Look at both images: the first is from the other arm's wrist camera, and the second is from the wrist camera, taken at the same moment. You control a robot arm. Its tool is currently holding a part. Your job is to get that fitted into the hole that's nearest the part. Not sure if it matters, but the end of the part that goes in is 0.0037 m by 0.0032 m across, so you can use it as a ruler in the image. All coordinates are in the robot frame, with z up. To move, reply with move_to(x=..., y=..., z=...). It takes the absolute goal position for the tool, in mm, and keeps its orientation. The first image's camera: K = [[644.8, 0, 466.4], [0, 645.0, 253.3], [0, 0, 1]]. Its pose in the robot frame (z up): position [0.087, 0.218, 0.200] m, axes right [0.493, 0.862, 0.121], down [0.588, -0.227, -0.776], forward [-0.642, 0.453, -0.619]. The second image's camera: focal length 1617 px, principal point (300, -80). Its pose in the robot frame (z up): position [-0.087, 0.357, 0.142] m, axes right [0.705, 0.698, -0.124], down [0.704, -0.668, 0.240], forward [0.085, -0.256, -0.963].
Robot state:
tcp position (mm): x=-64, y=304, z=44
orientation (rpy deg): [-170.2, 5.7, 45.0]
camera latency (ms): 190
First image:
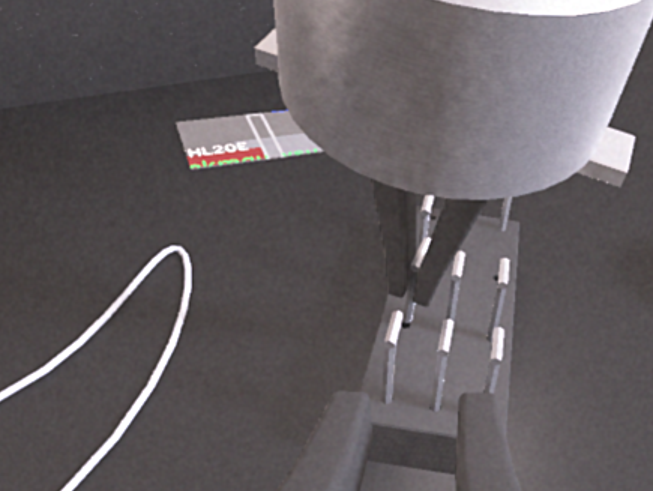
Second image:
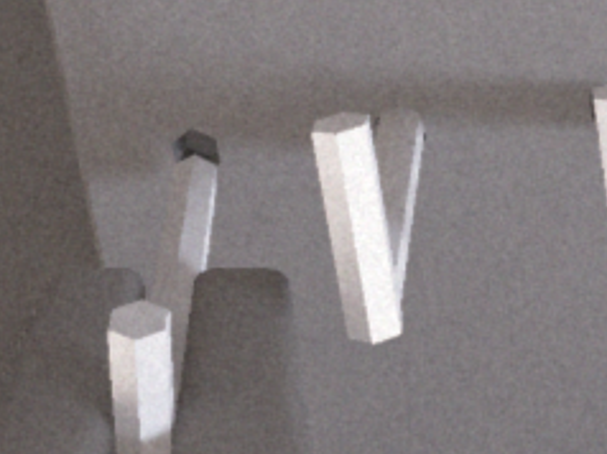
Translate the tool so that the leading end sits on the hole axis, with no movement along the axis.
move_to(x=-65, y=304, z=44)

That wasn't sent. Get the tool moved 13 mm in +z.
move_to(x=-64, y=304, z=57)
